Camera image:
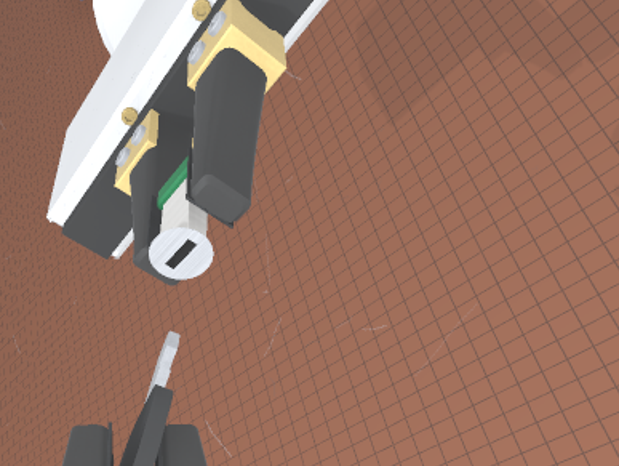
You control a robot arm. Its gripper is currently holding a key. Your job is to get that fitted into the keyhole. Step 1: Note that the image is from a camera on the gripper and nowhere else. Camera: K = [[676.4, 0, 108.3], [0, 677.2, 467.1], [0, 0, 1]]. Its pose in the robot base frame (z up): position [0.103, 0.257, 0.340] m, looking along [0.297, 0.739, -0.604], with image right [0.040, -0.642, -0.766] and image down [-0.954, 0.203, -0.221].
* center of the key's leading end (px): [172, 336]
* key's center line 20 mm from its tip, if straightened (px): [166, 412]
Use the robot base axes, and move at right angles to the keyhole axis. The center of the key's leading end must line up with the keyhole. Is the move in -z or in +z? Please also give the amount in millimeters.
0.9 mm +z
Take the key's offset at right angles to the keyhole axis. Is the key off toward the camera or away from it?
away
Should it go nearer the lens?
Yes
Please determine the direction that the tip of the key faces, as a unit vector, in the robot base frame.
[0.94, 0.06, -0.34]
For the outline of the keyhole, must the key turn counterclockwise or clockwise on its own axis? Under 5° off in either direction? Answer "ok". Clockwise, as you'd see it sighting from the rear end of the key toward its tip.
clockwise
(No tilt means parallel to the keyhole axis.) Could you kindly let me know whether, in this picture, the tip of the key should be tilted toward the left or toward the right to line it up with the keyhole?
The tip should be tilted toward the left.
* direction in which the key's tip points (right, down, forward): [0.26, -0.81, 0.52]
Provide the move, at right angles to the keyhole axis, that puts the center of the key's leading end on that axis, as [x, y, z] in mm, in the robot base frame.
[0.4, -1.4, 0.9]
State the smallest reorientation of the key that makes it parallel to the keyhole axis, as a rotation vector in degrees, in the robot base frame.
[2, -7, 5]
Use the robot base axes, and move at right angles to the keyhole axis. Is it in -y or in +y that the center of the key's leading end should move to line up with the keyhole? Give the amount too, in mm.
1.4 mm -y
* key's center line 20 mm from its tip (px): [151, 410]
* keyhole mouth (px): [180, 254]
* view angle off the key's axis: 46°
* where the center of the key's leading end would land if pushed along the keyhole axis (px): [179, 260]
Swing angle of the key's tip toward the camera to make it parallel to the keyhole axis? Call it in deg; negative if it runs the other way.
1
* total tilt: 9°
